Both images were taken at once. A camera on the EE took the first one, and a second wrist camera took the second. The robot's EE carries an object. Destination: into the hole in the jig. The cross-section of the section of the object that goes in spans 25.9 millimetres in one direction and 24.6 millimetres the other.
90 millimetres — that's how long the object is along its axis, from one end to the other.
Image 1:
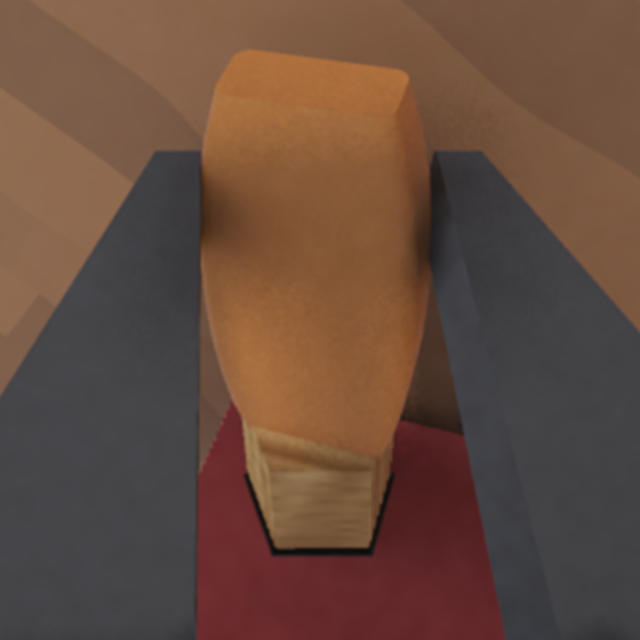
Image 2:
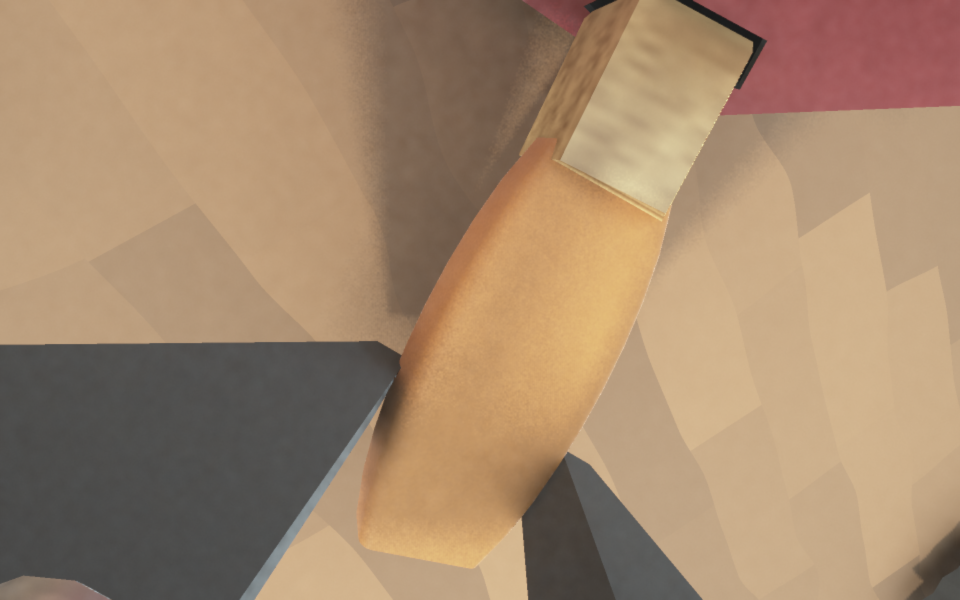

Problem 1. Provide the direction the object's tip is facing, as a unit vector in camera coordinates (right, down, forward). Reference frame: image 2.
[0.44, -0.89, -0.16]
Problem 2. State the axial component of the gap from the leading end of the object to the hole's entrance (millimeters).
0
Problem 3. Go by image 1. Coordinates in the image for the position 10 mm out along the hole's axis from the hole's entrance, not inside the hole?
(319, 464)
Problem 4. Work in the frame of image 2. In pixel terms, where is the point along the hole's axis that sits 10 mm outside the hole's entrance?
(640, 103)
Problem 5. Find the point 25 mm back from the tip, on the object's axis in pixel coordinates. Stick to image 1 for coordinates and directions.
(318, 410)
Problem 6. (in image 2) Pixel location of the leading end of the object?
(671, 40)
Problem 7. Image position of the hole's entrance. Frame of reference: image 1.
(319, 496)
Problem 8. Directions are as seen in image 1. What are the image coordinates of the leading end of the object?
(319, 494)
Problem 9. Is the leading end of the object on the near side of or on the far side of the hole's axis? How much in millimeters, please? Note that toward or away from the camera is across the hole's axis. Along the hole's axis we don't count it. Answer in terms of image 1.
0 mm
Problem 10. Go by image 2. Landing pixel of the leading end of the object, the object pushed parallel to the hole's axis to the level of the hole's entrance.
(672, 39)
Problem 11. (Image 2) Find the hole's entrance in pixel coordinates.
(673, 39)
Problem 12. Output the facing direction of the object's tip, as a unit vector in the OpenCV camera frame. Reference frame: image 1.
[0.08, 0.74, 0.67]
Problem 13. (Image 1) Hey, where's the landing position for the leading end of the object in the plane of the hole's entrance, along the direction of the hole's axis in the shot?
(319, 495)
